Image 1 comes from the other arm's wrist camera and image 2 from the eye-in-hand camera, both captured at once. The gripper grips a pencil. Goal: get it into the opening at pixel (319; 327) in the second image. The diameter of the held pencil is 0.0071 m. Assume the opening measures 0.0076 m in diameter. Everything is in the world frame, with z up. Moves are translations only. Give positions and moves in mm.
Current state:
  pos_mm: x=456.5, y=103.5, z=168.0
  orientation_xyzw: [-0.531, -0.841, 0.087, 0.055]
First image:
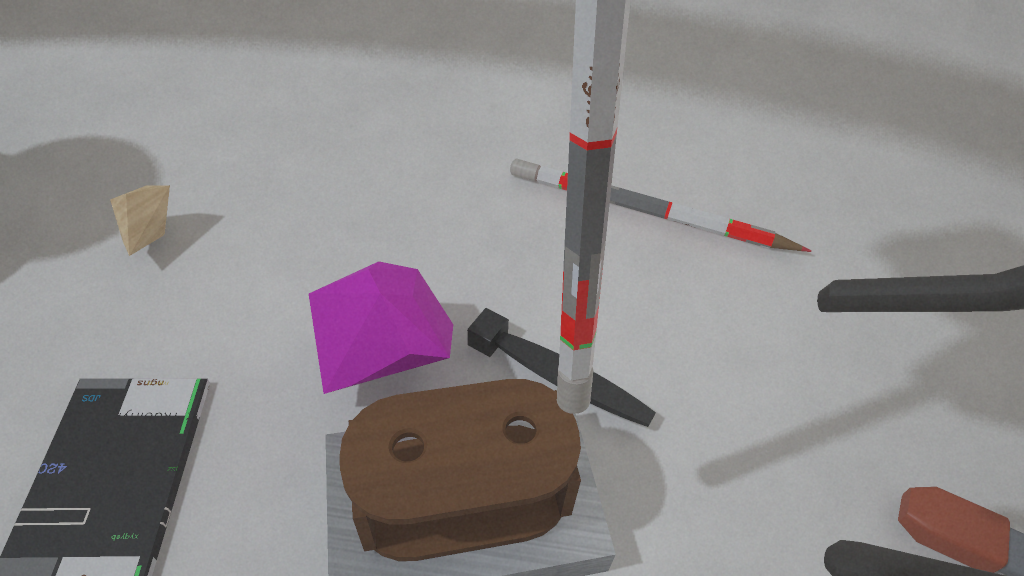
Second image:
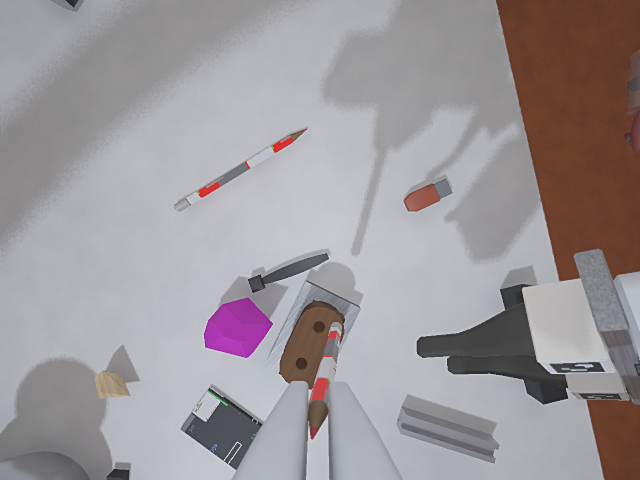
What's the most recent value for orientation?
[-0.531, -0.841, 0.087, 0.055]
